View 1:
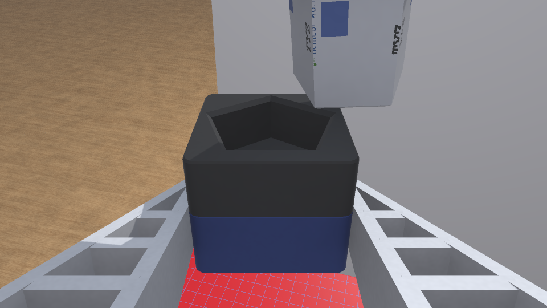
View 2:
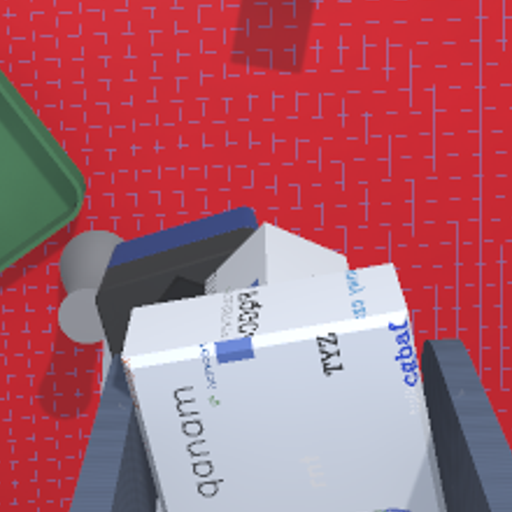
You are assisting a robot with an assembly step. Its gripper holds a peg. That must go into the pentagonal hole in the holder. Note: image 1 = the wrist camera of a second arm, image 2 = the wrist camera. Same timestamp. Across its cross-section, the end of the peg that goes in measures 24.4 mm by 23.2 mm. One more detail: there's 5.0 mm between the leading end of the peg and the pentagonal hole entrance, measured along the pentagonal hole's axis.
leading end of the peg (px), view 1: (348,82)
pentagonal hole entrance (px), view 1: (270,121)
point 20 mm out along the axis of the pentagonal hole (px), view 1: (270,21)
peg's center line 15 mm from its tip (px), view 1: (351,15)
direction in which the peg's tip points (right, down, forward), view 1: [0.09, 0.76, 0.64]
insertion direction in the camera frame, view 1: [0.00, 0.87, 0.49]
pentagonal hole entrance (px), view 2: (200,354)
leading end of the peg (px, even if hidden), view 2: (279,287)
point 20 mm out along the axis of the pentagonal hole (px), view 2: (198,412)
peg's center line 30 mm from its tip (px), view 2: (287,409)
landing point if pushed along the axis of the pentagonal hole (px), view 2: (277,276)
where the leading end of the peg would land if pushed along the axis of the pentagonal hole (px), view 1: (346,103)

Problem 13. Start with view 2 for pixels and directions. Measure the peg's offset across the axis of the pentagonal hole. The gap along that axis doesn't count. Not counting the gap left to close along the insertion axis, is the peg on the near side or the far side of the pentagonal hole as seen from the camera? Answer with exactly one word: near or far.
near

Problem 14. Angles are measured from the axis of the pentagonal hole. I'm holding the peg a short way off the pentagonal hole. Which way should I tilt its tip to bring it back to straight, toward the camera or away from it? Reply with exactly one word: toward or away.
away

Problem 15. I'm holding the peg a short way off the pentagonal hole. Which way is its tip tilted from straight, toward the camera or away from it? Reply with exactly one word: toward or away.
toward

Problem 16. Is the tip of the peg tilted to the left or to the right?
The tip is tilted to the right.

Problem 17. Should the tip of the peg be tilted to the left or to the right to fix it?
The tip should be tilted to the left.

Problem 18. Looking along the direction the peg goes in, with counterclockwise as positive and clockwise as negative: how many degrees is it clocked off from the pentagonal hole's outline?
-5°

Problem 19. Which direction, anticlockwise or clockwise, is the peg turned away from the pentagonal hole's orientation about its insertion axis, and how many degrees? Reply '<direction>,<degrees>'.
clockwise,5

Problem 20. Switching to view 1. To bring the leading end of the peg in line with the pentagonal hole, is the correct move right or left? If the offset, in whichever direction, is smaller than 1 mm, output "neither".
left
